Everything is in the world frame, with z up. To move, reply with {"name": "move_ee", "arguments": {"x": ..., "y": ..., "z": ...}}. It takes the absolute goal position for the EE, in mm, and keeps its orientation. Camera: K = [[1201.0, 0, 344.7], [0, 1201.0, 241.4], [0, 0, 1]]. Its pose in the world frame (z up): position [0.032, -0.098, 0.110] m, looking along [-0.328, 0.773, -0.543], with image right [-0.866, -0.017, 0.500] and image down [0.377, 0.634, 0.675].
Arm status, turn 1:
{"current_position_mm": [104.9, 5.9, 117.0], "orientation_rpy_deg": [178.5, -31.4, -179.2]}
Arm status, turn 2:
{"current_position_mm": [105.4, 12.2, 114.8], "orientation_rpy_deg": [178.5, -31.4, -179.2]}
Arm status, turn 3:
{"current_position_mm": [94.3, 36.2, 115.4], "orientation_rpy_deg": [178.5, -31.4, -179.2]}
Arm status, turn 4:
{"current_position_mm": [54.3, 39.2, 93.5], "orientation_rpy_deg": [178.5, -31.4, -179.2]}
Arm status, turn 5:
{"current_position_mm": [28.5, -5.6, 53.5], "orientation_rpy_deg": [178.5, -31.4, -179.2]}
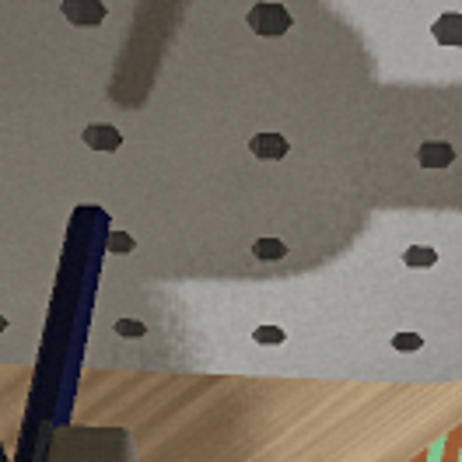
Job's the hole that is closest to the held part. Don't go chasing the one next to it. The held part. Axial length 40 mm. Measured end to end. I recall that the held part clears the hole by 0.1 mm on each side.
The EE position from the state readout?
[28.5, -5.6, 53.5]
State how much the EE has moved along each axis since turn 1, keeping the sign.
[-76.4, -11.5, -63.5]
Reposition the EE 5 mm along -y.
{"name": "move_ee", "arguments": {"x": 28.5, "y": -10.6, "z": 53.5}}
